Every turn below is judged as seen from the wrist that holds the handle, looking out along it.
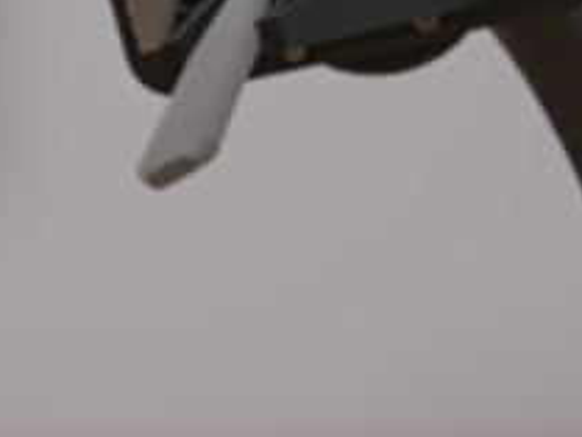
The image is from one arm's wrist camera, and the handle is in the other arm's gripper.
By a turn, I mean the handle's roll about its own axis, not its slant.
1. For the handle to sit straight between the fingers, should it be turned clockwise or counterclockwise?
Counterclockwise
